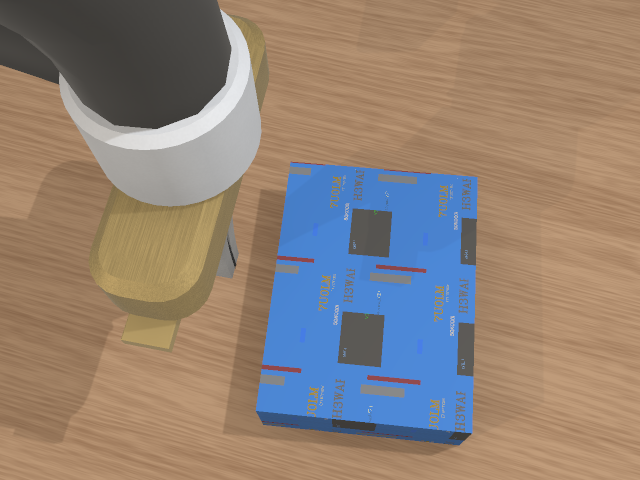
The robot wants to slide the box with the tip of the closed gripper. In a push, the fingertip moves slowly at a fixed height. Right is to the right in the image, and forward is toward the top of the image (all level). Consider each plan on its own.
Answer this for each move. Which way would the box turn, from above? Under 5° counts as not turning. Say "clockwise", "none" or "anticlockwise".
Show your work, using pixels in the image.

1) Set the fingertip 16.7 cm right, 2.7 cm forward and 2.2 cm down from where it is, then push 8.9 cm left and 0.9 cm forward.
Center of mass: (372, 299)
Path: (545, 231) to (379, 217)
Looking along the push, its line passes 5.1 cm right of the center of mass.
Pushing on the right turns it counterclockwise.
Answer: anticlockwise

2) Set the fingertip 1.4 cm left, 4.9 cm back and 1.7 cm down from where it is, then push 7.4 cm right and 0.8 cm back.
Center of mass: (372, 299)
Path: (199, 371) to (348, 386)
Looking along the push, its line passes 4.4 cm right of the center of mass.
Pushing on the right turns it counterclockwise.
Answer: anticlockwise

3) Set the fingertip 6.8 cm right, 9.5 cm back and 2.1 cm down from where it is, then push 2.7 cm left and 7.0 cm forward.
Center of mass: (372, 299)
Path: (365, 467) to (309, 324)
Looking along the push, its line passes 3.3 cm left of the center of mass.
Pushing on the left turns it clockwise.
Answer: clockwise
